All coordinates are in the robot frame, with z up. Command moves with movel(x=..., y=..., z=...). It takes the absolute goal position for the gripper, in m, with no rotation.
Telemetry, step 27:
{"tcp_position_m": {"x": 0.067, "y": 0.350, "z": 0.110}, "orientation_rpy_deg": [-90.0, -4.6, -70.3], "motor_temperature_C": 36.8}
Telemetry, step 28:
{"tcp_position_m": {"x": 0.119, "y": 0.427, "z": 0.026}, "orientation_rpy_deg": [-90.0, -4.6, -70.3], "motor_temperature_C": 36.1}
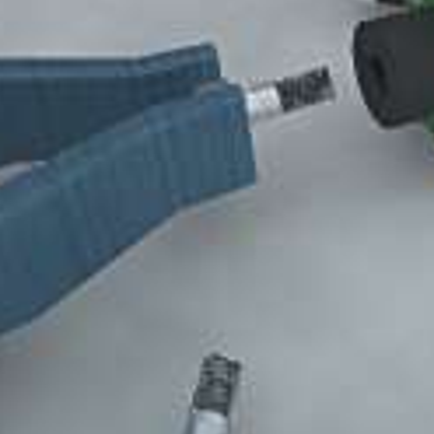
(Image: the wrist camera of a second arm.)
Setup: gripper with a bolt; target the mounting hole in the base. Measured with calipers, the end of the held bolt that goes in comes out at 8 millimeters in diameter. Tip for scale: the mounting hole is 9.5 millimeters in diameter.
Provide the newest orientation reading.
[-90.0, -4.6, -70.3]
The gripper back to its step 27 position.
movel(x=0.067, y=0.350, z=0.110)
